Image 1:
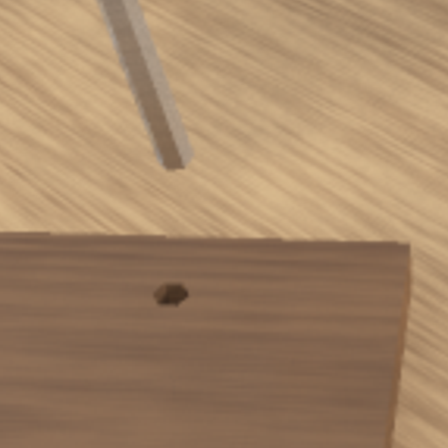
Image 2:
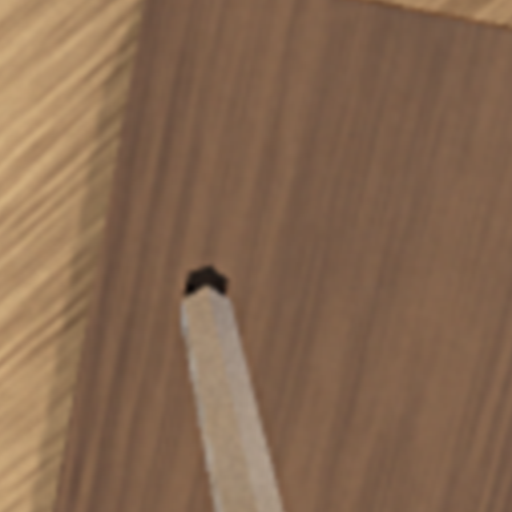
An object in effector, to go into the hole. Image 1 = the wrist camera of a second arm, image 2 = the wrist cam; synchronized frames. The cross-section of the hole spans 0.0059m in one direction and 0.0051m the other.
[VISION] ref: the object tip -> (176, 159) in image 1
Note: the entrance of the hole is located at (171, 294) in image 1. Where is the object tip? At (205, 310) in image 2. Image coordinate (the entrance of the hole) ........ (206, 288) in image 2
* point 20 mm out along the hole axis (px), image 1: (153, 196)
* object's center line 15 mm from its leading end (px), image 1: (149, 87)
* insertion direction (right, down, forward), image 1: [0.10, 0.82, 0.56]
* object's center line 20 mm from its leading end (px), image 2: (222, 391)
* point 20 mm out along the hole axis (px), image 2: (199, 332)
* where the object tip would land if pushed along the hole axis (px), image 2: (213, 252)
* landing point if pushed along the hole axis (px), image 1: (199, 295)
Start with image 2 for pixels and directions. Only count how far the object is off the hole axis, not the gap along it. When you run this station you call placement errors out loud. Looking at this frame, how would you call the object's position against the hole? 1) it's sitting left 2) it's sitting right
2
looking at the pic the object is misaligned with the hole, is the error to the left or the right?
to the right
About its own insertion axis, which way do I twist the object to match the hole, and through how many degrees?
Clockwise, through 8 degrees.
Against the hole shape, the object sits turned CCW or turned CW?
CCW
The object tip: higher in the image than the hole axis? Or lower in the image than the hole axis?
higher
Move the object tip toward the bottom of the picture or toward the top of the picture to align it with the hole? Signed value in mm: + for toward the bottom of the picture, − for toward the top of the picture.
+4.4
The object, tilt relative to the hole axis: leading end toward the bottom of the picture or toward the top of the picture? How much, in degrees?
7 degrees up
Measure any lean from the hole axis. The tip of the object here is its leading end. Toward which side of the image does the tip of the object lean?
Left
